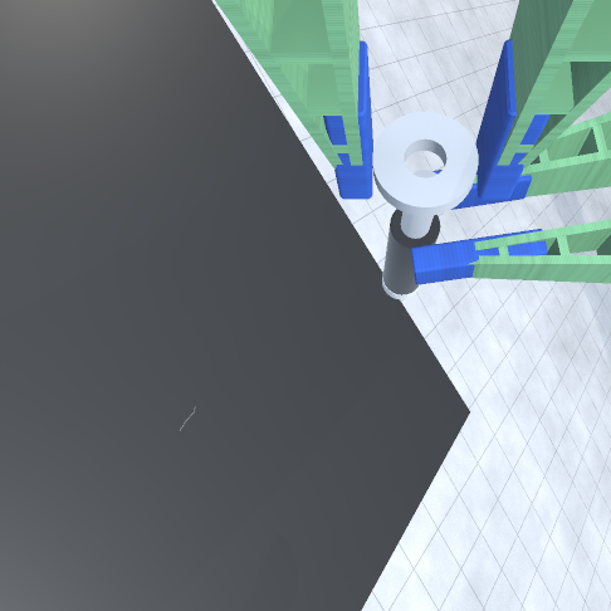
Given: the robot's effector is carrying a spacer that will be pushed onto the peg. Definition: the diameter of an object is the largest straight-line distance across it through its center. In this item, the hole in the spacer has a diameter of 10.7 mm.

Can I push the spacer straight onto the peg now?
Not yet. Swing the spacer's rear end 3° to the right, pivoting on its leading end. Shift the spacer 1.3 mm to the right and 3.2 mm nearer to the camera. Then slide it straight on.
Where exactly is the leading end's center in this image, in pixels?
(424,169)
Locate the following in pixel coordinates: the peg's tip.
(425,185)
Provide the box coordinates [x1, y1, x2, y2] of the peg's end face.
[407, 169, 442, 201]
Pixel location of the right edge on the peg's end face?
(442,189)
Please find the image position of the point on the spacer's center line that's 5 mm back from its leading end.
(425,160)
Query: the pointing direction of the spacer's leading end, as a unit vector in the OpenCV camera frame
[0.03, 0.27, 0.96]
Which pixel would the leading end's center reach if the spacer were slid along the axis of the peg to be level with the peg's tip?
(422,173)
